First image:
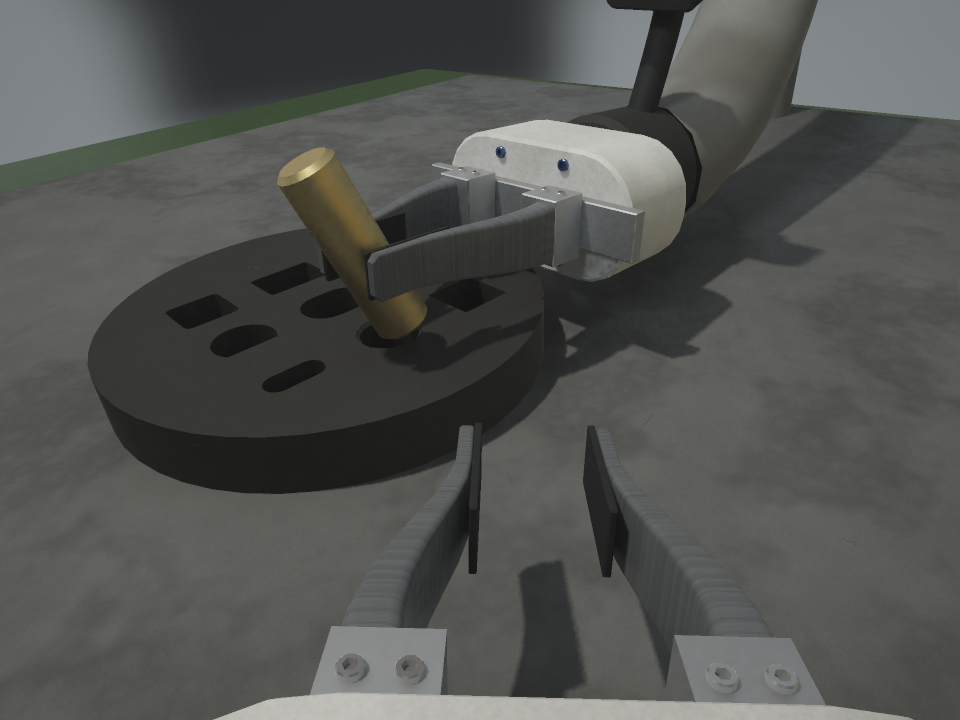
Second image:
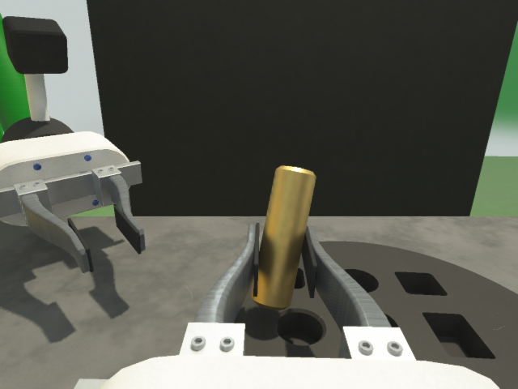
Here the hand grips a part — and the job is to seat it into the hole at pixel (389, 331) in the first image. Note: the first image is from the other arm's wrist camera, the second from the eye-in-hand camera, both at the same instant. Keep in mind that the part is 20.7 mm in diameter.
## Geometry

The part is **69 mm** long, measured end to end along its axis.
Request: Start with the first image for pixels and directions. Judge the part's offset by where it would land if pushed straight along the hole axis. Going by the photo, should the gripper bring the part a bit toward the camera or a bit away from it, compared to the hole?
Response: A bit away from the camera, 14 mm.

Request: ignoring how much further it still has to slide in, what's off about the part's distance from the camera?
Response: it's too close

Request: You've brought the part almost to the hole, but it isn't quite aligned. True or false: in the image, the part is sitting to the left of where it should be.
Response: False

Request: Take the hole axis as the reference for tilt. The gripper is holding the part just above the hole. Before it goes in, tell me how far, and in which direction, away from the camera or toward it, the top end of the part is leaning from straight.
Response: 3 degrees, toward the camera

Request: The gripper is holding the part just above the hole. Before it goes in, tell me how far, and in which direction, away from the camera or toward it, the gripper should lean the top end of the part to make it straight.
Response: 3 degrees, away from the camera

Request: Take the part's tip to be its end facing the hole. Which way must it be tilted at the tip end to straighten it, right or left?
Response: left

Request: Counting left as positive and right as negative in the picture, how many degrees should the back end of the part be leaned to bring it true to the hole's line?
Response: -22°
